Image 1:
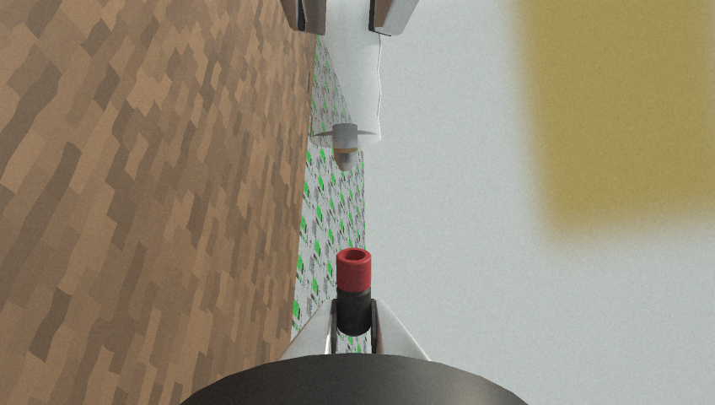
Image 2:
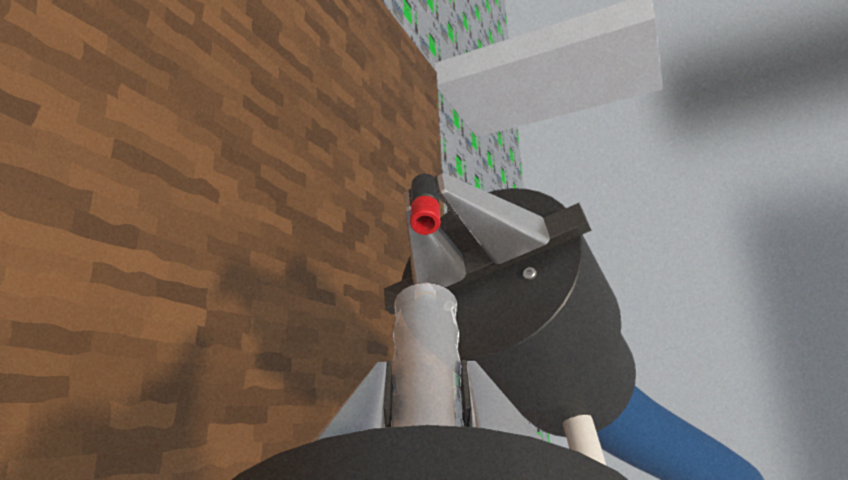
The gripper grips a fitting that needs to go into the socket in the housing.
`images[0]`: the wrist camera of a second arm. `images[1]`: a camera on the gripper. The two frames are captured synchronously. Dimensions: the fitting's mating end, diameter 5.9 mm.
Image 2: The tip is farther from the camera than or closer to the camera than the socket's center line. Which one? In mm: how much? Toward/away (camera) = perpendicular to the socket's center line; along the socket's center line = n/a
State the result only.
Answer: farther, 3.6 mm
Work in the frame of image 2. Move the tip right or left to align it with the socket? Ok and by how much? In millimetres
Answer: right, 0.1 mm
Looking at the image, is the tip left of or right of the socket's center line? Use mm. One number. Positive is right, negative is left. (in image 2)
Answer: -0.1
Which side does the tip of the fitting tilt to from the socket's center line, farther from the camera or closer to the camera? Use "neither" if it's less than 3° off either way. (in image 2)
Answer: neither
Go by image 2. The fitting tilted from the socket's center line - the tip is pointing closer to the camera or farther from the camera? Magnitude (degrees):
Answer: closer, 2°
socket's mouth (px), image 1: (353, 254)
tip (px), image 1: (346, 169)
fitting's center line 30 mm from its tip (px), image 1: (342, 38)
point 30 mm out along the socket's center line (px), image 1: (353, 146)
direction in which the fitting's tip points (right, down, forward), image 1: [0.02, 0.92, 0.39]
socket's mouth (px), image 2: (425, 223)
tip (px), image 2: (425, 285)
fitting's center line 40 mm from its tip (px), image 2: (427, 409)
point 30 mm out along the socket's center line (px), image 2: (425, 288)
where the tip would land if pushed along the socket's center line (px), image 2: (424, 232)
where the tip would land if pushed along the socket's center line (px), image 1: (346, 260)
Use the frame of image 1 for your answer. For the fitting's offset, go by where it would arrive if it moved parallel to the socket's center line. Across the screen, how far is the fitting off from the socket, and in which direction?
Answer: 1.9 mm to the left
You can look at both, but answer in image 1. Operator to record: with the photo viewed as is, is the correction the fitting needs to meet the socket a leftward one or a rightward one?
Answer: Rightward
